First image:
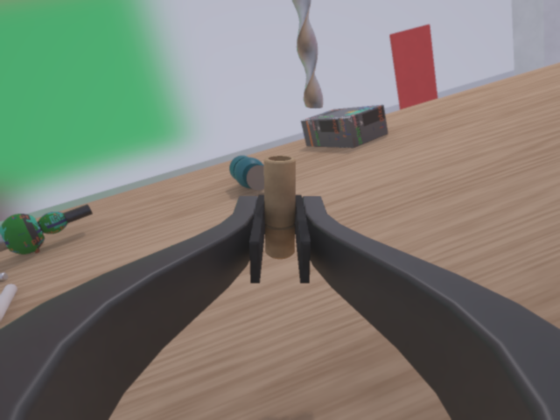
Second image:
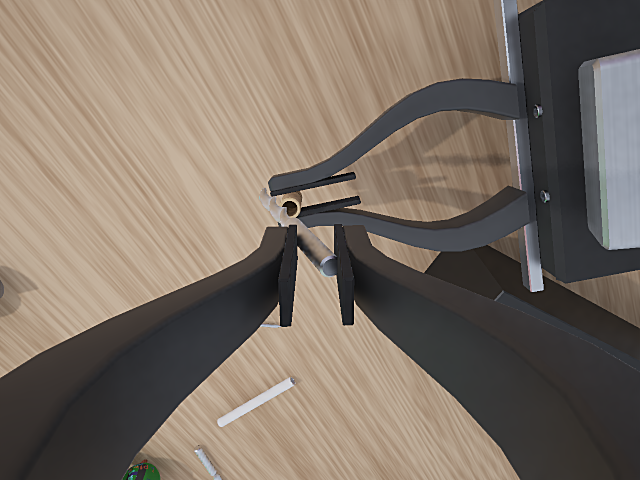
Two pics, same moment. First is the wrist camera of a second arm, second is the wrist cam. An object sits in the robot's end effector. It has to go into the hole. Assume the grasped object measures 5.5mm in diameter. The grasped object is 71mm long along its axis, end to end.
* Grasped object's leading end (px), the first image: [314, 106]
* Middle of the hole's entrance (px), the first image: [279, 158]
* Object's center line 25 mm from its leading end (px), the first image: [302, 9]
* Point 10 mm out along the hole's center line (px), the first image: [279, 121]
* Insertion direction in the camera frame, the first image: [0.00, 0.94, 0.35]
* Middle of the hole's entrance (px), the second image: [289, 208]
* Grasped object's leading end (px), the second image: [262, 194]
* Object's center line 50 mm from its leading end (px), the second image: [303, 238]
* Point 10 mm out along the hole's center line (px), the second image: [288, 213]
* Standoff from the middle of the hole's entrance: 13.1 mm
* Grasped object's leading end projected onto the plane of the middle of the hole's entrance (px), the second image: [266, 189]
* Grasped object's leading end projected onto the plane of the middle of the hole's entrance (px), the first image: [312, 152]
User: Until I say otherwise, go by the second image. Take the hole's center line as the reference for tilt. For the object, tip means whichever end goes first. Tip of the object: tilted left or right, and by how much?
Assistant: Left by 19°
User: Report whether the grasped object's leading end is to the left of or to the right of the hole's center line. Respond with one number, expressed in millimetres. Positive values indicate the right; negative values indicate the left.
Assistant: -9.2
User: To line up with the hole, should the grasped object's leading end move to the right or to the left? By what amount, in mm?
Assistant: Right, 9.2 mm
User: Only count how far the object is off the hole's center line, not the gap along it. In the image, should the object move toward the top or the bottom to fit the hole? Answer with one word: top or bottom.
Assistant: bottom
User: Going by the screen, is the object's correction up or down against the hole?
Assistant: The correction is down on the screen.
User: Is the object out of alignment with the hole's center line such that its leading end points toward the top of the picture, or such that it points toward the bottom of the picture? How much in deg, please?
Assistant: Up, 5 degrees
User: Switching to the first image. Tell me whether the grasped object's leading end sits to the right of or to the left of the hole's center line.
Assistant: Right
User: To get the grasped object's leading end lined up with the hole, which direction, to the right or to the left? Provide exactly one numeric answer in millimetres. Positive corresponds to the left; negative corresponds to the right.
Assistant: 9.3
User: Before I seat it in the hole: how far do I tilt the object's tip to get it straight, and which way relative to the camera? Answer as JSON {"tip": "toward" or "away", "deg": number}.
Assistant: {"tip": "toward", "deg": 18}
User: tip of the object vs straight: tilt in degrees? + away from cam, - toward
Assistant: +18°
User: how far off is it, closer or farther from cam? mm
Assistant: farther, 7.7 mm
